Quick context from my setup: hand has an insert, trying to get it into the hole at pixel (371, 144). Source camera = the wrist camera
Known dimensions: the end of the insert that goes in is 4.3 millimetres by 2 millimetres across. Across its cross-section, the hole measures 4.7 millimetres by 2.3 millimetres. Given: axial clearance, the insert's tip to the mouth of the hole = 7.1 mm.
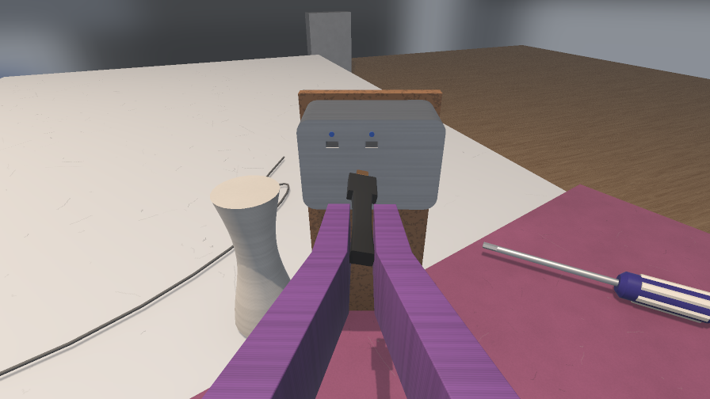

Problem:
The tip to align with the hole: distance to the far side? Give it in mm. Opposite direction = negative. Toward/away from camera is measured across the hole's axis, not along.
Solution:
-8.4
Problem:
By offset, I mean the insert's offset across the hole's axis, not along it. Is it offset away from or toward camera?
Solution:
Away
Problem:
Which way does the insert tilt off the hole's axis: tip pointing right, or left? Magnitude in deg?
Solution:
0°
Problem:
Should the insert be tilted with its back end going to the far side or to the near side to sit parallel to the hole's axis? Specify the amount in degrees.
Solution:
0°
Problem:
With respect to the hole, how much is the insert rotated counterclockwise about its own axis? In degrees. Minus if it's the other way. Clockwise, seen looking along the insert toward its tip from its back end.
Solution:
-11
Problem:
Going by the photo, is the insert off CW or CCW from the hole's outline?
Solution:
It's off 11° CW.
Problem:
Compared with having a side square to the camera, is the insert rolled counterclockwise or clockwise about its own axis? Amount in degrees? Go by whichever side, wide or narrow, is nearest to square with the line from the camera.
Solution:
11° clockwise
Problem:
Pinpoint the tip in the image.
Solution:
x=362, y=172
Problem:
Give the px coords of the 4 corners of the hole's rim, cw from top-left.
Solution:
x=365, y=141, x=377, y=141, x=377, y=147, x=365, y=147
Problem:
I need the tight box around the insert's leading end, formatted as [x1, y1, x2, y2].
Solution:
[356, 169, 367, 175]
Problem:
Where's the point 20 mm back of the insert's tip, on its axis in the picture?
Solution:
x=362, y=199
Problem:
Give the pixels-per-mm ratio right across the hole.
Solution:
2.6
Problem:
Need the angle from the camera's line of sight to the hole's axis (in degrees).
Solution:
22
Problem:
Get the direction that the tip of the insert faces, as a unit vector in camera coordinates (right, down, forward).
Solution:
[0.02, -0.52, 0.86]
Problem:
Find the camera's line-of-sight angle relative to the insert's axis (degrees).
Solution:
27
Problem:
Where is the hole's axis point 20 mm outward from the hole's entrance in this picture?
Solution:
x=372, y=167
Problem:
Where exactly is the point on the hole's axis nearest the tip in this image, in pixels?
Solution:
x=372, y=151
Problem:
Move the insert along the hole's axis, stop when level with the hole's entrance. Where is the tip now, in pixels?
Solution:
x=362, y=164
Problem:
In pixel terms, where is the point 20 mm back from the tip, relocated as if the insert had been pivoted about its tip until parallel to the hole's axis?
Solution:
x=362, y=199
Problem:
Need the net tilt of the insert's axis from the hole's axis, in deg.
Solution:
0
